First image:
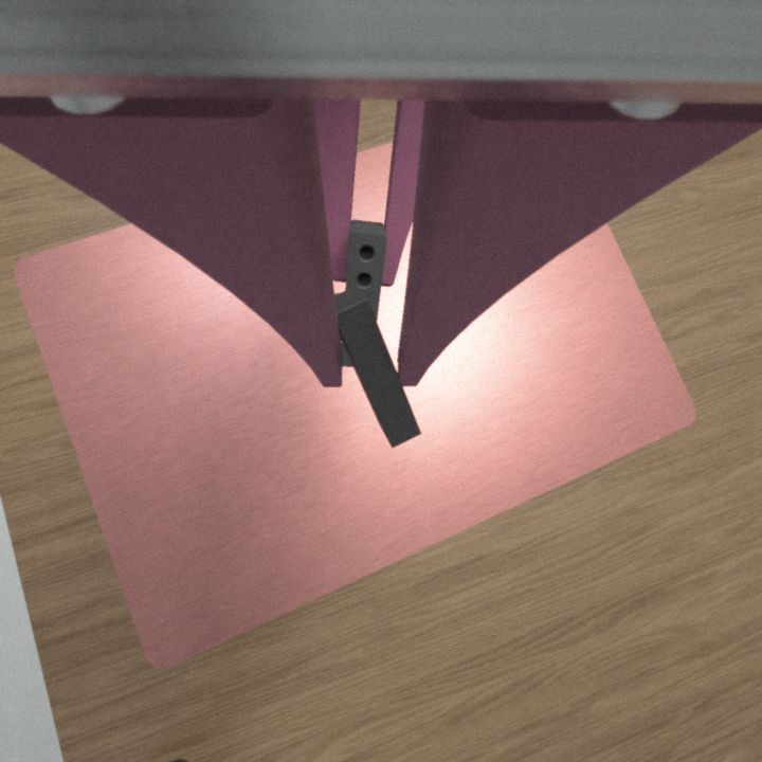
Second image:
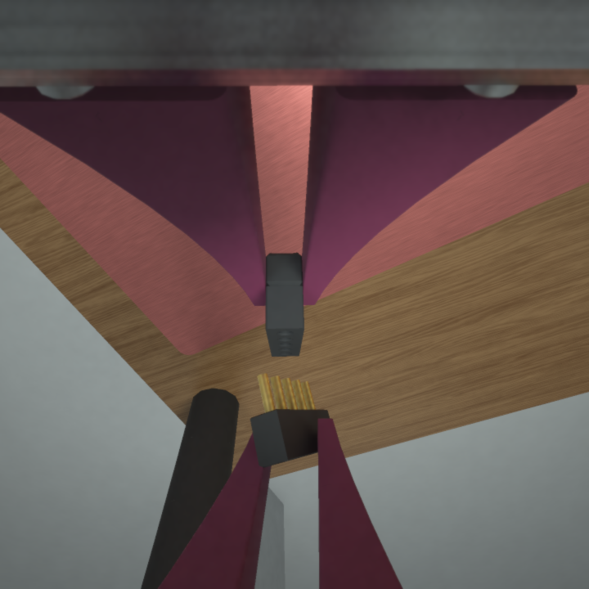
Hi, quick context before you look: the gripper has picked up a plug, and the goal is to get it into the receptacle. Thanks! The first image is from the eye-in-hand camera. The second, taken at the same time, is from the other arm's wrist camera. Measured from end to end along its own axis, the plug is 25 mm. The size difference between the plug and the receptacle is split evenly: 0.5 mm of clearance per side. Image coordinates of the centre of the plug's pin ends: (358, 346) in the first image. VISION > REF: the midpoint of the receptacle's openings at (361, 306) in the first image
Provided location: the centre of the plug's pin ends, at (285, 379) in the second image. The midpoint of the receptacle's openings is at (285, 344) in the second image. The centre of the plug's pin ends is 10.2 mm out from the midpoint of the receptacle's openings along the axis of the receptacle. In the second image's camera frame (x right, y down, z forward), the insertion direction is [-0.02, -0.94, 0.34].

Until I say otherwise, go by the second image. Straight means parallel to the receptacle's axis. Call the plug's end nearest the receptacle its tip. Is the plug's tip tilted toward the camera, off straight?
No.
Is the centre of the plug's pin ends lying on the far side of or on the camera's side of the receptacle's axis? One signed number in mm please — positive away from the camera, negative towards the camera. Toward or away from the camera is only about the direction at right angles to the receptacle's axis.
+9
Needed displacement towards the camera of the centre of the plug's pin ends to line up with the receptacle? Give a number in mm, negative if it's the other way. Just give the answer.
+9
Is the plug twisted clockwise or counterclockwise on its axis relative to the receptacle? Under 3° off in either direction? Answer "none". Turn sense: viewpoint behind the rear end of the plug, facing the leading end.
counterclockwise
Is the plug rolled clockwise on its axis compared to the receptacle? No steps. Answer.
no
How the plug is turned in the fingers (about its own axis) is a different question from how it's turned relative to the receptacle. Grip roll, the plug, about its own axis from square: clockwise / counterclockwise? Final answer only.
counterclockwise
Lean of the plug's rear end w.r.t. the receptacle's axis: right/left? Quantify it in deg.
13° right
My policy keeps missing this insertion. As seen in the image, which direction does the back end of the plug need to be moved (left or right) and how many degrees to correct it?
Left, 13 degrees
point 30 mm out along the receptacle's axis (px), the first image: (361, 346)
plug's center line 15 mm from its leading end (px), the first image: (371, 365)
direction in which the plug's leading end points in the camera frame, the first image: [-0.26, -0.41, 0.87]
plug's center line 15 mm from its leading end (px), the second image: (296, 423)
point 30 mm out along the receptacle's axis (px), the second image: (286, 442)
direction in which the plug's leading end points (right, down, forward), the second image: [-0.25, -0.88, 0.42]
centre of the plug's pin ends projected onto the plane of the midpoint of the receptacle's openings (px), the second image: (285, 350)
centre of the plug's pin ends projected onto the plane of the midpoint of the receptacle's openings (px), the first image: (358, 333)
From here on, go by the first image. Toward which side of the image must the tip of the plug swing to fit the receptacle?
Right
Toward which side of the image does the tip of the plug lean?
Left
